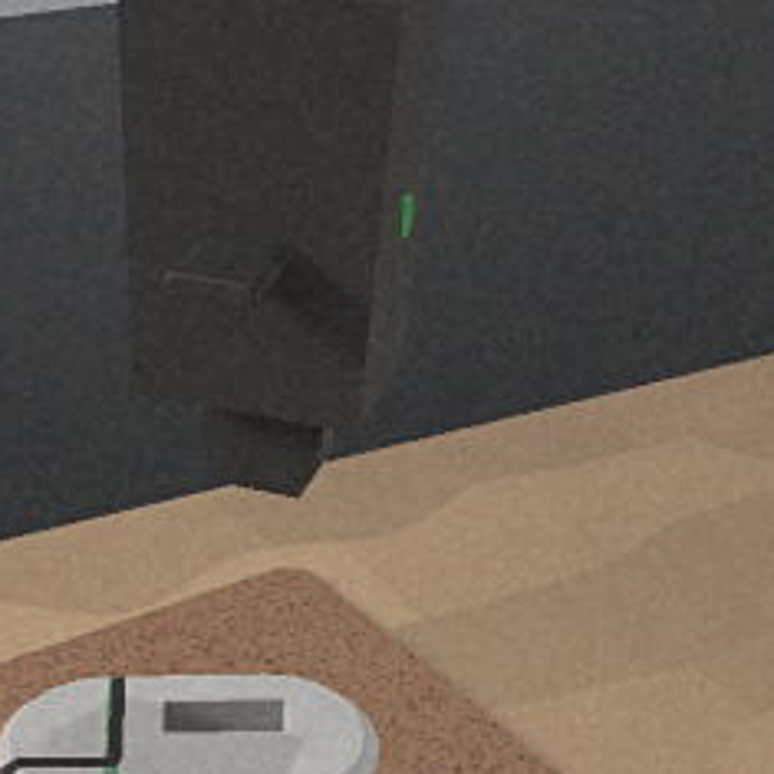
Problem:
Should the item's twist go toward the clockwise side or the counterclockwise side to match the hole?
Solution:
counterclockwise

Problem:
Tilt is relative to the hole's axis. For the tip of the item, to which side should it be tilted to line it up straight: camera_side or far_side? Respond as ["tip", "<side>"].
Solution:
["tip", "camera_side"]

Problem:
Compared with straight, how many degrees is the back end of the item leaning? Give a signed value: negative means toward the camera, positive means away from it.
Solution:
-1.8°

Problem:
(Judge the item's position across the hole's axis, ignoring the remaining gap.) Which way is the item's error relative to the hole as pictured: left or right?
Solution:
Right

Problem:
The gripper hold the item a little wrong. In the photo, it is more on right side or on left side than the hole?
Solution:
Right side

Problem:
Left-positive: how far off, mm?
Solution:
-2.3 mm
